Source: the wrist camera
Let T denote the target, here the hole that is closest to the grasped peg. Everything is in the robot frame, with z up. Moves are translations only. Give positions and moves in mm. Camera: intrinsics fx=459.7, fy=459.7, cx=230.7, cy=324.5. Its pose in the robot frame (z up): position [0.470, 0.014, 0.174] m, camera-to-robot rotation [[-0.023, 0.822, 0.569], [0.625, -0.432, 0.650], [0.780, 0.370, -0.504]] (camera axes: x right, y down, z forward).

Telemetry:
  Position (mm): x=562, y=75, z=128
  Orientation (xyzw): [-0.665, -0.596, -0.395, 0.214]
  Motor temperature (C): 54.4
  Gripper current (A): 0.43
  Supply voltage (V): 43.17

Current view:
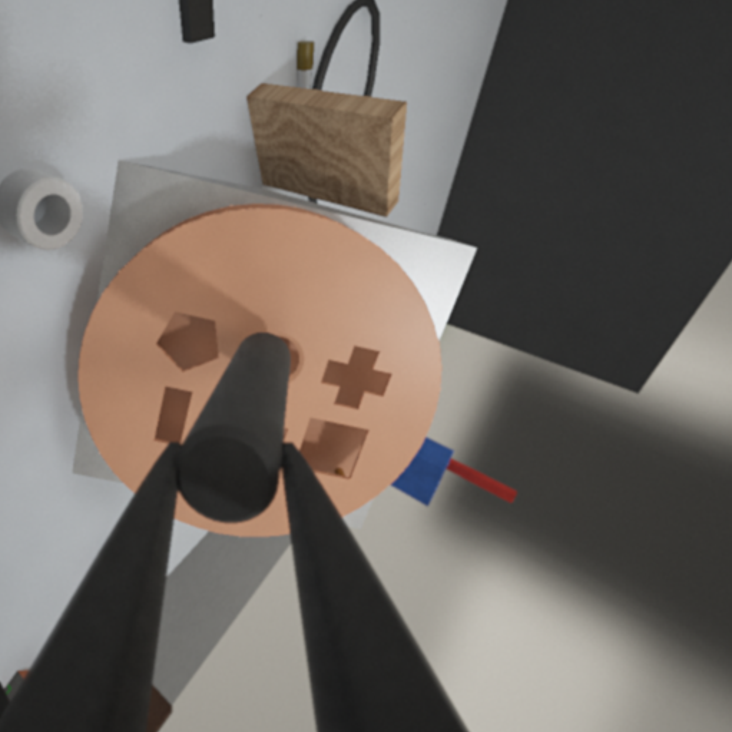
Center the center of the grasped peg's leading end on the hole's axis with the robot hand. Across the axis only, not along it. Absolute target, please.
x=568, y=77, z=134
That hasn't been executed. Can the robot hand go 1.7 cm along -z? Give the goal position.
x=562, y=75, z=111
